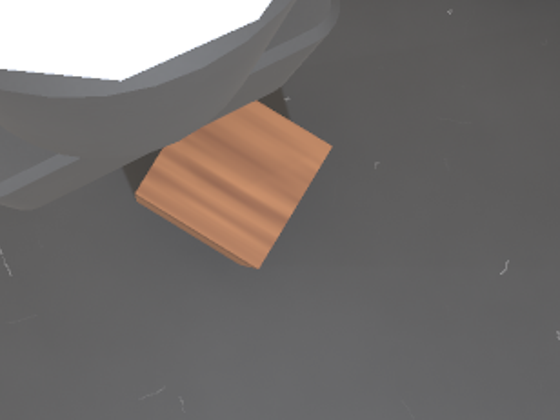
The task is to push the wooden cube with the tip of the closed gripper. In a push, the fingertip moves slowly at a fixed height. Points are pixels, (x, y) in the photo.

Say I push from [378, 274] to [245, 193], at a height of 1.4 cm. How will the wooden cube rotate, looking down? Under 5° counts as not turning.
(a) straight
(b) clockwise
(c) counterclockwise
a
